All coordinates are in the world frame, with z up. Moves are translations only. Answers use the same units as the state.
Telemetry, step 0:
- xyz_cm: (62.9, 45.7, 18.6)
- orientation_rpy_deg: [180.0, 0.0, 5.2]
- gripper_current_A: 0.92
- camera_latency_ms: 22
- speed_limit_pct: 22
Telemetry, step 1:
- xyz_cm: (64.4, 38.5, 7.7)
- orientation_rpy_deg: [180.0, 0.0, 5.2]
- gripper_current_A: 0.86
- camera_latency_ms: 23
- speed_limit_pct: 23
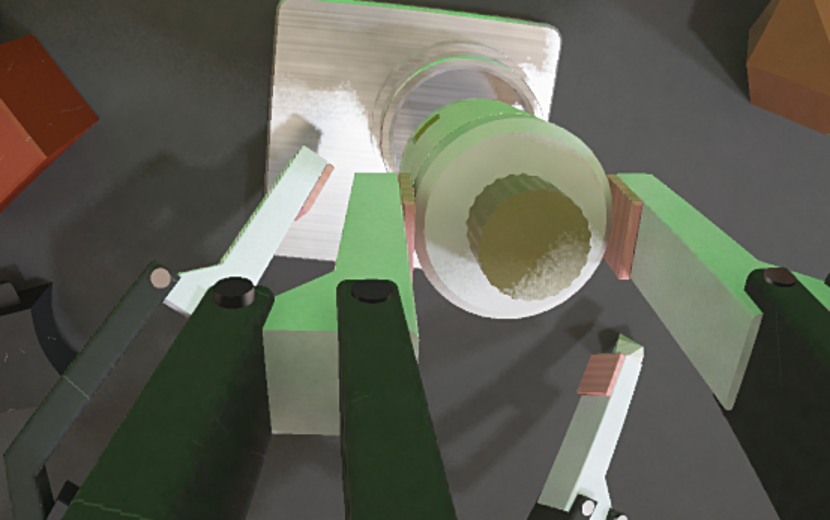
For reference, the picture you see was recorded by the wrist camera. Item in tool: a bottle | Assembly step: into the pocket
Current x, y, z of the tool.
(64.4, 38.5, 7.7)
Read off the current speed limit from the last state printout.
23%
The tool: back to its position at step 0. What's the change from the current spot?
(-1.5, 7.2, 10.9)
